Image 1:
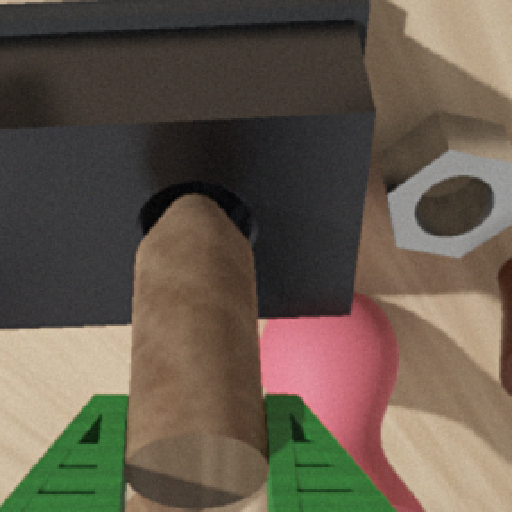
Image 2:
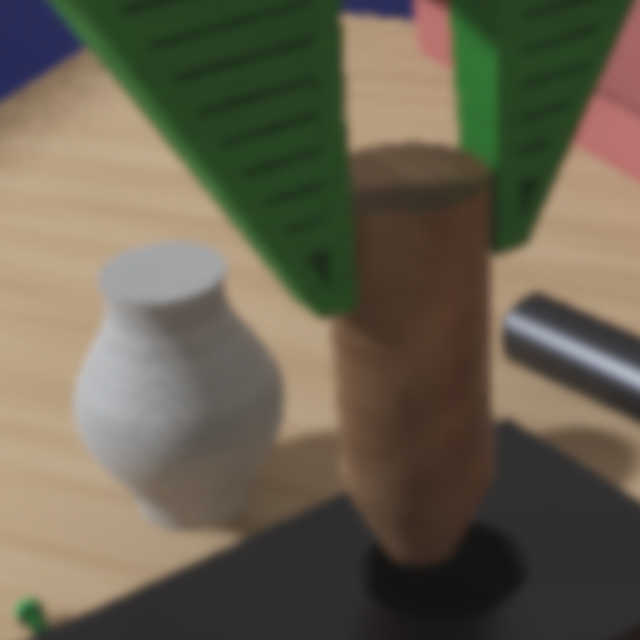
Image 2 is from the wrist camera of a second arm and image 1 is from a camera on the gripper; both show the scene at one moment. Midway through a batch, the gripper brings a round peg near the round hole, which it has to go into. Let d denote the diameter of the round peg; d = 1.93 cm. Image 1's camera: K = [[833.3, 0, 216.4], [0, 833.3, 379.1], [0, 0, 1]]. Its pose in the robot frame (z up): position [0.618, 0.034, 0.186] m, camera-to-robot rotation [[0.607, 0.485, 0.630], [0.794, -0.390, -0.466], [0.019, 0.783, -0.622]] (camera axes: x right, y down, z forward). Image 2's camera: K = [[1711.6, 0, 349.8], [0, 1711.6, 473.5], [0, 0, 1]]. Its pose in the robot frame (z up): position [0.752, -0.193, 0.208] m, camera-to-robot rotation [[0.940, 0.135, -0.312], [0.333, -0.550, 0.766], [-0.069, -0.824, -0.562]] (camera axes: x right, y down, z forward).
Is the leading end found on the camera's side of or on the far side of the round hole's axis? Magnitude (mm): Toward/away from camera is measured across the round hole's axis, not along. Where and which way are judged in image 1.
4.6 mm to the camera's side
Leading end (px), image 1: [194, 215]
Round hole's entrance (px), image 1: [197, 230]
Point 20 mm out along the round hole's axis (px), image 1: [197, 312]
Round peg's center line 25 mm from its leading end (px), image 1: [195, 323]
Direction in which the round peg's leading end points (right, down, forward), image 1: [-0.02, -0.79, 0.61]
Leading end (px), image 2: [421, 543]
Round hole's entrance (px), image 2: [444, 567]
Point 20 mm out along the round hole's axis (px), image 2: [437, 437]
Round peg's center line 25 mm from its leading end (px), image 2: [413, 379]
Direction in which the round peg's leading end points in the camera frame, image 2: [0.06, 0.82, 0.57]
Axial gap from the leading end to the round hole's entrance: 1.3 mm
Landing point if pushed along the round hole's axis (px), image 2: [421, 552]
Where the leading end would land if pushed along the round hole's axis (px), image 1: [194, 210]
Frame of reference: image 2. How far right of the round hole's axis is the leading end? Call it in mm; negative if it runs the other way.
-2.8
